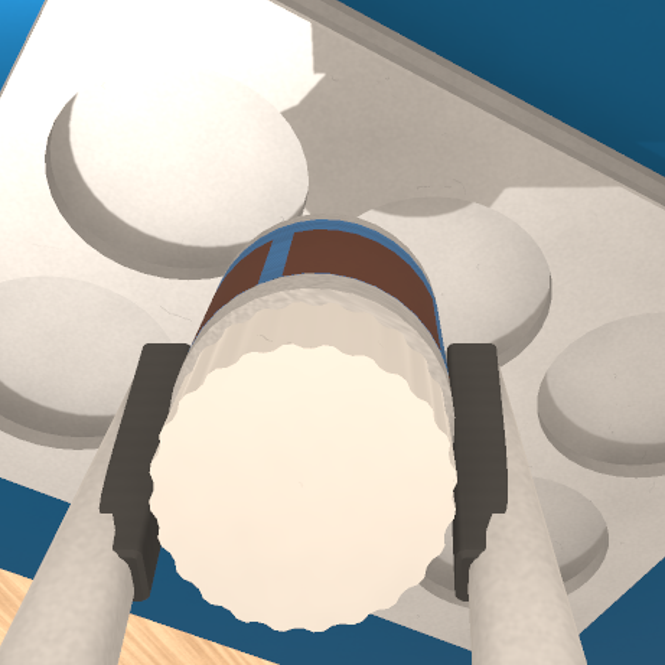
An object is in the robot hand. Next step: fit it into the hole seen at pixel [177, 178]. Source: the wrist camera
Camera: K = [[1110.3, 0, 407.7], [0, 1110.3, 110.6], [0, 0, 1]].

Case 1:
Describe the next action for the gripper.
Tilt the object's rear end 3.7 degrees right and 22.0 degrees away from the camera, pivoting on its leading end. Move the object 24.4 mm left. Then push it straight in.
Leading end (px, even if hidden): [326, 317]
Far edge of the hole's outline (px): [164, 277]
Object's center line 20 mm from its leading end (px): [319, 374]
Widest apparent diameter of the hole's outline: 265 px
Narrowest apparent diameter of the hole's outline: 212 px
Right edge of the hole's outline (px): [306, 200]
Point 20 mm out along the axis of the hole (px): [153, 260]
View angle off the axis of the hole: 35.8 degrees
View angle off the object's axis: 19.3 degrees
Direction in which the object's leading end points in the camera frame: [-0.03, -0.15, 0.99]
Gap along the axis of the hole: 26.0 mm
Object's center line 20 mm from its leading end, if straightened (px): [318, 429]
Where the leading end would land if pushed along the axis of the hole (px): [335, 204]
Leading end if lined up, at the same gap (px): [145, 288]
